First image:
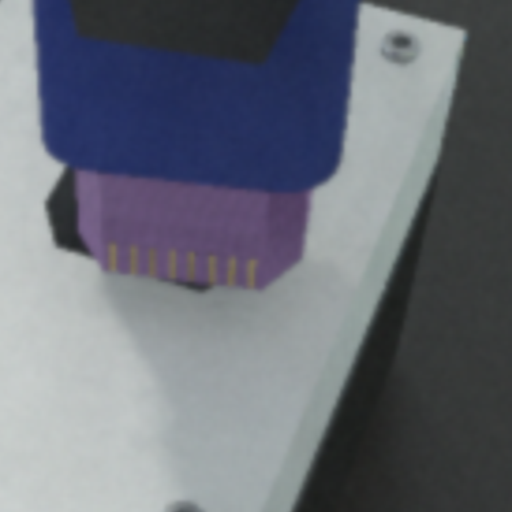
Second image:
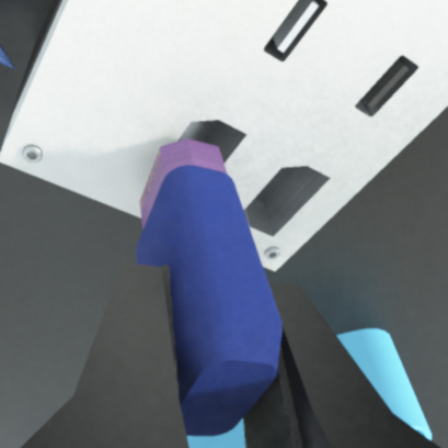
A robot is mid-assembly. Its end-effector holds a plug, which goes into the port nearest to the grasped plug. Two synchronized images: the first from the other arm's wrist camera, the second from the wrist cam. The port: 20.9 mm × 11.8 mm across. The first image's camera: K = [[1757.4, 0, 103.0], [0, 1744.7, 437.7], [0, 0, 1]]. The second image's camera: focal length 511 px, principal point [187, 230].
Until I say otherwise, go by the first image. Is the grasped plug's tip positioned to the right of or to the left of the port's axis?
right
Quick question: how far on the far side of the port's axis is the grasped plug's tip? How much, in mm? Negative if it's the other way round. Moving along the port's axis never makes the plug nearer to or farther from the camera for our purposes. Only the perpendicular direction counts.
-3.9
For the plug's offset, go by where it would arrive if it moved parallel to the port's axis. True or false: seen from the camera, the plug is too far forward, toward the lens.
True
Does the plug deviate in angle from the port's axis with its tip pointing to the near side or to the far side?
near side
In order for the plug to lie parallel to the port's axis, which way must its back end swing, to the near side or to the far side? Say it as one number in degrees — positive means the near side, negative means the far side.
4
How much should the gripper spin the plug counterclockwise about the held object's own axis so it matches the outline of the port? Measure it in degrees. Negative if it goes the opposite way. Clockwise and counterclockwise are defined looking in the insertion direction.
-11
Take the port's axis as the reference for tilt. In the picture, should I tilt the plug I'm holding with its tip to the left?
Yes
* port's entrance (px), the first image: [150, 226]
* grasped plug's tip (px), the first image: [192, 238]
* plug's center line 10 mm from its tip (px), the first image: [193, 156]
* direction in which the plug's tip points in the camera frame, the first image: [0.02, 0.63, 0.78]
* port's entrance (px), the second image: [196, 159]
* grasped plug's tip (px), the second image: [175, 179]
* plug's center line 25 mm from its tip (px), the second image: [192, 264]
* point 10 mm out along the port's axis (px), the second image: [200, 189]
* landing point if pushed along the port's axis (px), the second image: [174, 171]
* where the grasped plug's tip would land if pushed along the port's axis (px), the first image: [190, 259]
